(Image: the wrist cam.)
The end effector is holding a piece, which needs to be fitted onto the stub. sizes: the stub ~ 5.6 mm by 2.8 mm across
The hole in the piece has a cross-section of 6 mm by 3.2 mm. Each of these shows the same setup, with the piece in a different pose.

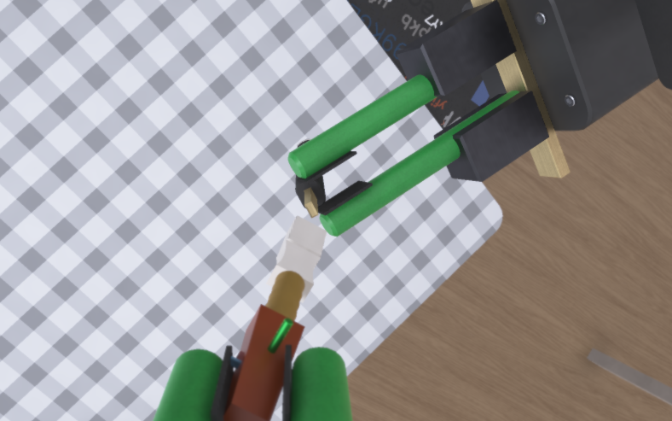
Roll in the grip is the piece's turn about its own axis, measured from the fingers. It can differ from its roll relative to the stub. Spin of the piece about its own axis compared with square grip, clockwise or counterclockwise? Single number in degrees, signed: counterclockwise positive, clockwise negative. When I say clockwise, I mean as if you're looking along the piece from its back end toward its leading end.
-28

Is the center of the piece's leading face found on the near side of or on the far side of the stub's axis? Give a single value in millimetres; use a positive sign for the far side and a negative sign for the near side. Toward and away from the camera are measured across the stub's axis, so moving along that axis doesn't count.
0

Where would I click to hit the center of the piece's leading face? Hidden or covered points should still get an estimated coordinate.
(306, 233)

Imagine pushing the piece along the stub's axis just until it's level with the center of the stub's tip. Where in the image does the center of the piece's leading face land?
(305, 211)

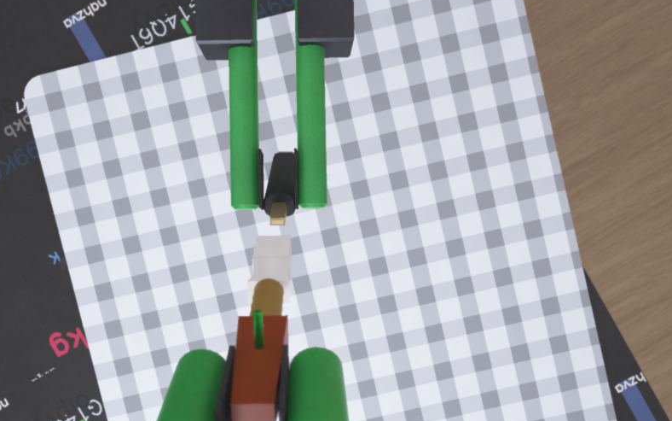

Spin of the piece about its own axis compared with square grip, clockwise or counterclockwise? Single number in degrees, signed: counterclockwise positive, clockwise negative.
0

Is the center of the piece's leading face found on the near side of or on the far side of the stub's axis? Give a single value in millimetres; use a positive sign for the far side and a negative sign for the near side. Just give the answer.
0

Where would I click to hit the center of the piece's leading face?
(274, 247)

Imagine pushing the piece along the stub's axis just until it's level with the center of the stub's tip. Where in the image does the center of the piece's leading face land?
(277, 222)

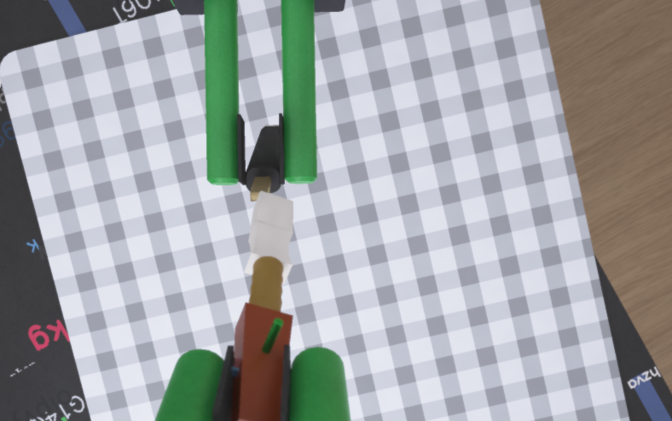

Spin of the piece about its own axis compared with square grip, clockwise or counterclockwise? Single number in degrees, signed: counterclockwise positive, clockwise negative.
-21

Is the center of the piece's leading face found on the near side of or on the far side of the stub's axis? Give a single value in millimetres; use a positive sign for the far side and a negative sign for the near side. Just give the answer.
1

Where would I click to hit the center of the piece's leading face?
(273, 206)

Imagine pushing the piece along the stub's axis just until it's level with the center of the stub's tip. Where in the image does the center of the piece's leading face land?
(273, 203)

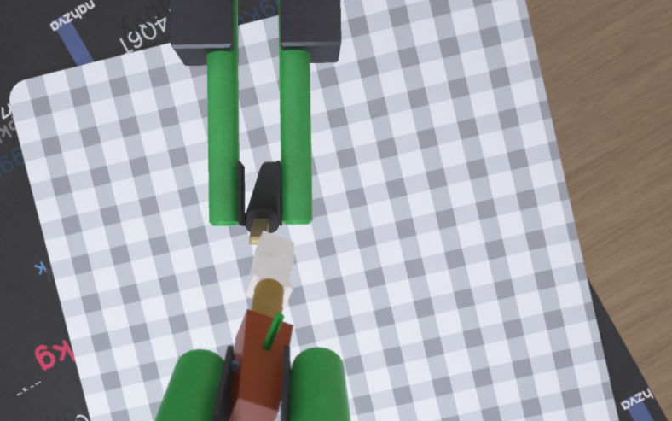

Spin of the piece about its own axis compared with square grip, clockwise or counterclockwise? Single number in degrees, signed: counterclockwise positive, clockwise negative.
-23

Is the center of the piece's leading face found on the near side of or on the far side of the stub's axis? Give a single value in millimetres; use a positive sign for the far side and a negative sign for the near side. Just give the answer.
-2

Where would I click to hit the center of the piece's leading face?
(274, 247)

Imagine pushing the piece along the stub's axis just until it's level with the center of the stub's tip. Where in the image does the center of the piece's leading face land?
(275, 239)

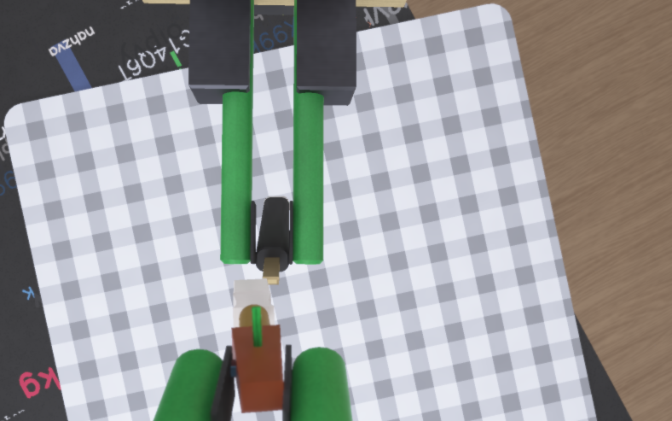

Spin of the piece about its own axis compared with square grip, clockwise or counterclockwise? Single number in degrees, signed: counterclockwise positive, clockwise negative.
1

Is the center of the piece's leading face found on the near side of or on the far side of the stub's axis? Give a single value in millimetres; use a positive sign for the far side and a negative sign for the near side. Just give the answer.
2

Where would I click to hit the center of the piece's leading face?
(250, 291)

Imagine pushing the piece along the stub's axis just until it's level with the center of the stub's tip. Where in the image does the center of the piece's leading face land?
(252, 284)
